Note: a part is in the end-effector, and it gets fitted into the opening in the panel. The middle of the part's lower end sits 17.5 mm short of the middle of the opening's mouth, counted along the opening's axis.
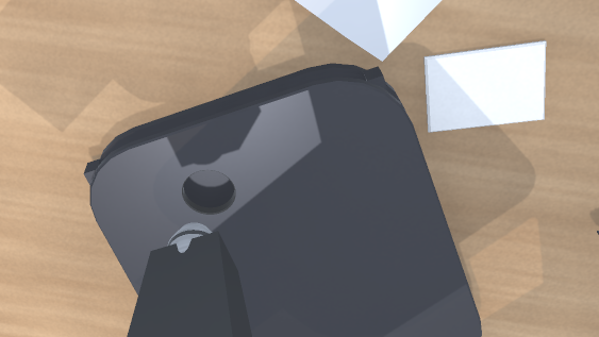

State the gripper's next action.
Swing the part's tail end 2 degrees left, pivoting on its tip. Shift the part 0.2 cm right and 0.3 cm to the far side. Then guide it straight in.
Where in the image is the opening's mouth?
[208, 192]
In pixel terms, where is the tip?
[194, 235]
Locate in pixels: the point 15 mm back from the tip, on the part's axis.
[193, 299]
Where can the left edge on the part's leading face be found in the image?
[178, 234]
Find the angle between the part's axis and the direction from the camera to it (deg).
40
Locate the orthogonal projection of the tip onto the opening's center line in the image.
[205, 250]
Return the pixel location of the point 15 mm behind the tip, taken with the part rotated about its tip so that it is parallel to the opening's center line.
[190, 298]
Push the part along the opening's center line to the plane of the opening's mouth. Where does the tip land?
[199, 179]
